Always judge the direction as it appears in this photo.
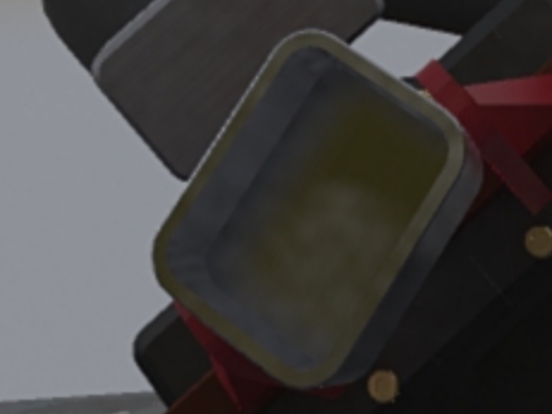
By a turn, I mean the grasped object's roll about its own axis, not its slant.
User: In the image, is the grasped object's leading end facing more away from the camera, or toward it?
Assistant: toward
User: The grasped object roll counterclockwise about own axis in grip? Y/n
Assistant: yes
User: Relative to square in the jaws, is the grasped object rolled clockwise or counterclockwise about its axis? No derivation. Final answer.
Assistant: counterclockwise
